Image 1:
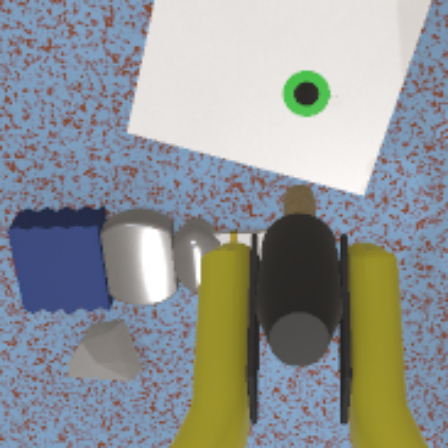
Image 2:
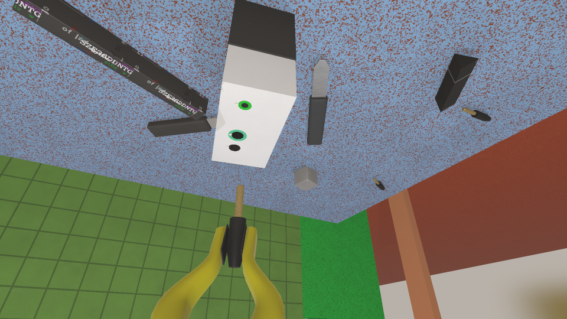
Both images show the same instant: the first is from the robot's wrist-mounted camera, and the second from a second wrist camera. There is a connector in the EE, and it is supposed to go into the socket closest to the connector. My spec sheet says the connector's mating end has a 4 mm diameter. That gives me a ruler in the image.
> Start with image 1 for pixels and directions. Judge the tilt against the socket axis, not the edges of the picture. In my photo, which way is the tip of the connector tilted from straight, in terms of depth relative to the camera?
Away from the camera
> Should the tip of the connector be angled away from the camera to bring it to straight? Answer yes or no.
no
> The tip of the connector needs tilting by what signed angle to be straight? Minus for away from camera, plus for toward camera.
+5.9°
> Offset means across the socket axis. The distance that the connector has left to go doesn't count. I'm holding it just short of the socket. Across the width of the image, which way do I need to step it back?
To the right.
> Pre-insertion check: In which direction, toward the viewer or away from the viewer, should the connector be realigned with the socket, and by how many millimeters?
Away from the viewer, 3.8 mm
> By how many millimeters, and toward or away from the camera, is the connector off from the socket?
3.8 mm toward the camera.
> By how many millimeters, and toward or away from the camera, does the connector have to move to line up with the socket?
3.8 mm away from the camera.
